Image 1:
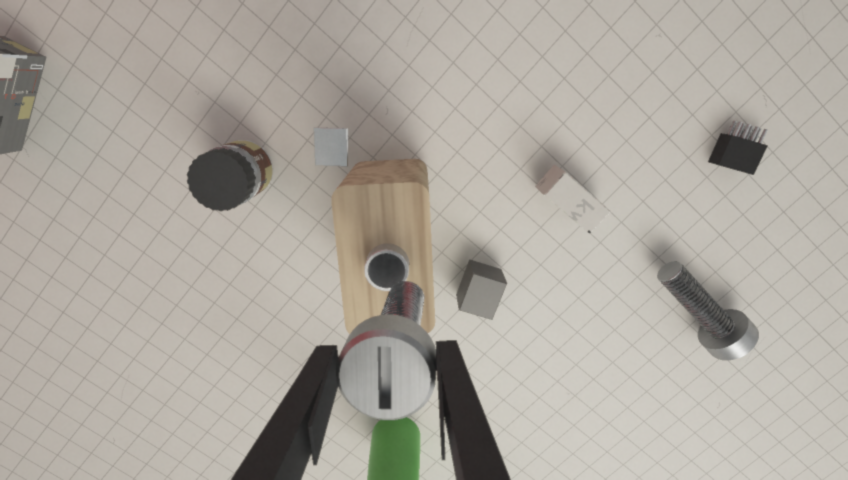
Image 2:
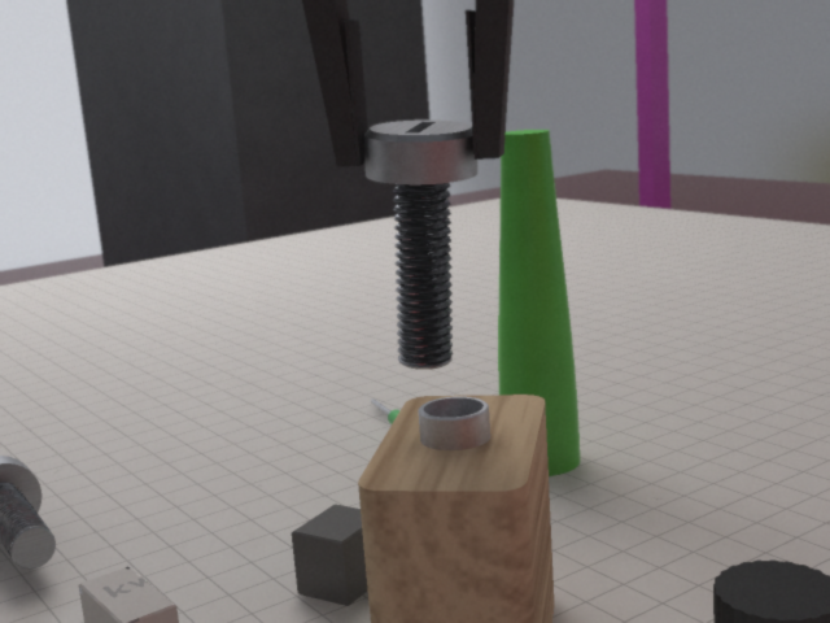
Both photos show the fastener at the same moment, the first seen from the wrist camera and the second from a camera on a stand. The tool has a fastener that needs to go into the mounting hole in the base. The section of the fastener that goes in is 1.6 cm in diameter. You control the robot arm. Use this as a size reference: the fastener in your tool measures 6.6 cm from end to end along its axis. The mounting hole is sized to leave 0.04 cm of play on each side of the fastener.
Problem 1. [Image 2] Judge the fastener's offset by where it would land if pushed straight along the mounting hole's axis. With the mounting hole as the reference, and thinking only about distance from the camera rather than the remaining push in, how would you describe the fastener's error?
Further from the camera than the target

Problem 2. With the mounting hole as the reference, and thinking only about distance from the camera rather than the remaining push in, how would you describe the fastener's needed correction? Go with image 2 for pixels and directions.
Closer to the camera

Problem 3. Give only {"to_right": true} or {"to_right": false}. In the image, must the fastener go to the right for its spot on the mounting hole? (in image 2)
{"to_right": true}

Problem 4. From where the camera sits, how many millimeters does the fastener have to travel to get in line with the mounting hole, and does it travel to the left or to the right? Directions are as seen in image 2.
7.0 mm, to the right

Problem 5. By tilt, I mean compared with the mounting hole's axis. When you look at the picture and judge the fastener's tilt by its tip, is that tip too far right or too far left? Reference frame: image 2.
The tip is too far left.

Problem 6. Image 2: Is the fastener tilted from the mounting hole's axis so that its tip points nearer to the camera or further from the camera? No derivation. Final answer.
Further

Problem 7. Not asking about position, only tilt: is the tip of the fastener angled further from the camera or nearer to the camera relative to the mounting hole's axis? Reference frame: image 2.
Further
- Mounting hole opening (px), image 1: (386, 270)
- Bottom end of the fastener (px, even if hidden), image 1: (406, 297)
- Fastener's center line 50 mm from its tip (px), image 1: (391, 352)
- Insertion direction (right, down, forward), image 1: [-0.01, -0.31, 0.95]
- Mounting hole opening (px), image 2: (453, 407)
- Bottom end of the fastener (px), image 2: (425, 360)
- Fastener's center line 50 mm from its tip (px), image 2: (421, 187)
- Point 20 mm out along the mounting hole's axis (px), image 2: (448, 338)
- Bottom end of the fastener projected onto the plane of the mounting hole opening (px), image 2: (428, 398)
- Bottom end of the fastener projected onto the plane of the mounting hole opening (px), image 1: (406, 286)

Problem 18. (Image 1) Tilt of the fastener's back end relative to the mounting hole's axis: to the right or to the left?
Left
